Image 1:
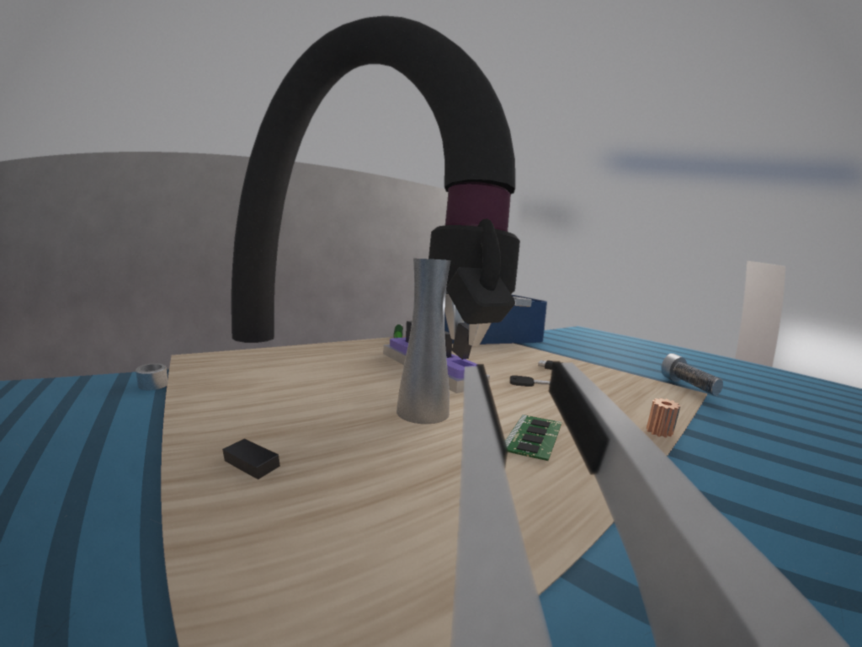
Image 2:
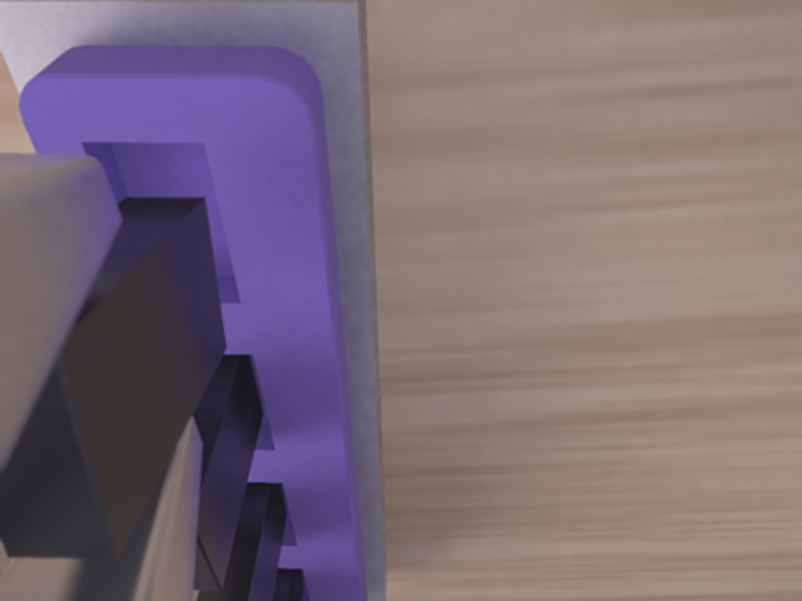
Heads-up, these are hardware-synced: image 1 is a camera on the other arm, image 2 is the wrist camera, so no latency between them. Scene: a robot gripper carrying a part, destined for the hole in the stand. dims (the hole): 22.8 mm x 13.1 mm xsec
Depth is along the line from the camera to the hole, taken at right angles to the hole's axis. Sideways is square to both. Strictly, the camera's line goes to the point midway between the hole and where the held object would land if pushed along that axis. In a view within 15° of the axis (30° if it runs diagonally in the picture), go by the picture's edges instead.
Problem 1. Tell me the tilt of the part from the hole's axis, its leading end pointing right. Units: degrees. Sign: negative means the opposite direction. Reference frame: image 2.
+8

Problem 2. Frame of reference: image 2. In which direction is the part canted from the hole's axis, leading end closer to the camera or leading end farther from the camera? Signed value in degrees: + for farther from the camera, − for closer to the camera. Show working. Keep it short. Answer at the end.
If it were straight, the part would be seen about 44° from end-on
It's seen about 31° from end-on
Its rear end leans 44 - 31 = 13° closer to the camera, so its leading end points farther from the camera
=> +13

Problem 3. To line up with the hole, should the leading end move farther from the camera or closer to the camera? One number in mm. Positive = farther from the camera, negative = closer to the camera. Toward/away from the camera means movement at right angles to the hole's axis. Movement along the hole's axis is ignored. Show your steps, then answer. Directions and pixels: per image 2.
Image 2: leading end at [180, 275], hole at [169, 231]
Image 1: leading end at [459, 354], hole at [462, 363]
Let g be the gap along the axis, d the offset away from image 2's camera, and s the offset to the right in image 2
s ≈ 3.2 mm
In image 2 it looks 3.7 mm out along the axis: 0.65 g + 0.76 d - 0.02 s = 3.7
In image 1 it looks 7.5 mm out along the axis: 0.97 g + 0.26 d - 0.03 s = 7.5
Solving: g = 8.4 mm, d = -2.3 mm
=> +2.3
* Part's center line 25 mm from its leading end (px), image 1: [465, 331]
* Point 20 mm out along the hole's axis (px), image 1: [463, 342]
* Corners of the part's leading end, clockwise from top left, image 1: [451, 350], [458, 350], [468, 358], [461, 359]
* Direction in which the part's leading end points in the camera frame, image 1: [-0.19, 0.91, 0.37]
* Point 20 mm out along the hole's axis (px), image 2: [104, 353]
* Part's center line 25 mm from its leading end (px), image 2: [65, 418]
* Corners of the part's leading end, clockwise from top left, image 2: [128, 195], [206, 196], [227, 346], [158, 345]
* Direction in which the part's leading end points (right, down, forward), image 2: [0.01, -0.44, 0.90]
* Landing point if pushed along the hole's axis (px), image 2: [201, 230]
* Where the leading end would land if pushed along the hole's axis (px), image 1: [459, 363]
